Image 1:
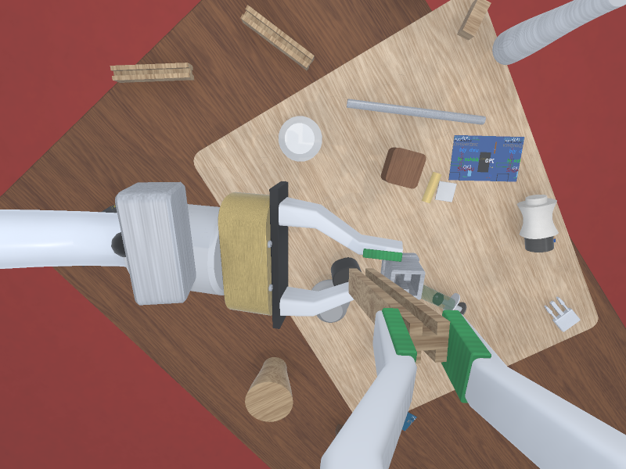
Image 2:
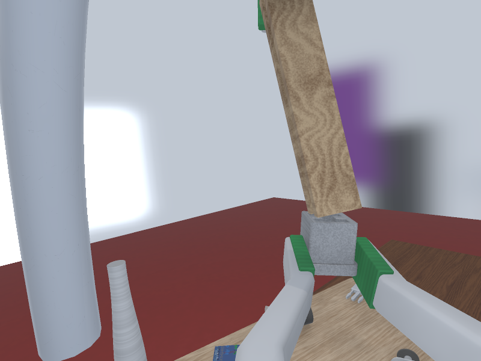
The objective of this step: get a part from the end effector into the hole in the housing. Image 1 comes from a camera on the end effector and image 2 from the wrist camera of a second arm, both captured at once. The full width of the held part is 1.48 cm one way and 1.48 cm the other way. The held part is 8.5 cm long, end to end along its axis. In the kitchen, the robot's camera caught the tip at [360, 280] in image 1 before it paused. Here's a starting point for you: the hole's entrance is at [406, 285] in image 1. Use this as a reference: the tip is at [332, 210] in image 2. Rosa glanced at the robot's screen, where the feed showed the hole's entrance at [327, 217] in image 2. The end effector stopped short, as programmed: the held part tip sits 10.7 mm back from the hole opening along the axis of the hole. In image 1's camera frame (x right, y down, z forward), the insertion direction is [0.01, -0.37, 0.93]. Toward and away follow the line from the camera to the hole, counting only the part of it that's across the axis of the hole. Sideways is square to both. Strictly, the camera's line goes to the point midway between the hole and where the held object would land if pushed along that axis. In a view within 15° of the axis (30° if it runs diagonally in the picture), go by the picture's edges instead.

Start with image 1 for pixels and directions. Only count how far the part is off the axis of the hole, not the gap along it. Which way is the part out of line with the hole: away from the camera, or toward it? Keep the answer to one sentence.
It is out of line toward the camera.
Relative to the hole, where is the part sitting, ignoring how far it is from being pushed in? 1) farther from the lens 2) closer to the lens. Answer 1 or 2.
2
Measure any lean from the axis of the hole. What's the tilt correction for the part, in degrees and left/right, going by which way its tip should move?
14° right
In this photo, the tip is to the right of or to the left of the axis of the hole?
Left
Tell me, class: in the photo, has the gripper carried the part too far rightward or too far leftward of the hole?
It has carried it too far leftward.
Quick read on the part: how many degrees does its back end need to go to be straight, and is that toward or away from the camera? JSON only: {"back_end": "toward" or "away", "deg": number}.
{"back_end": "away", "deg": 10}
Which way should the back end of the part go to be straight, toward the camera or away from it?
Away from the camera, by 10°.
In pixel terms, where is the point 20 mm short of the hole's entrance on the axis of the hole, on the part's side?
[414, 302]
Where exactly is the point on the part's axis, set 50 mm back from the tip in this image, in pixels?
[391, 308]
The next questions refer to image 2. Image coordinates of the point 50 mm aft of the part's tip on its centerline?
[301, 76]
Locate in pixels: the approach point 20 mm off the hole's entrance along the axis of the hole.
[330, 176]
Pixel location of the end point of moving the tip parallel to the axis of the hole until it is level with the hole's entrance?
[330, 239]
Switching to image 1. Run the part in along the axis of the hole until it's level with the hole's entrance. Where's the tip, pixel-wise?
[358, 272]
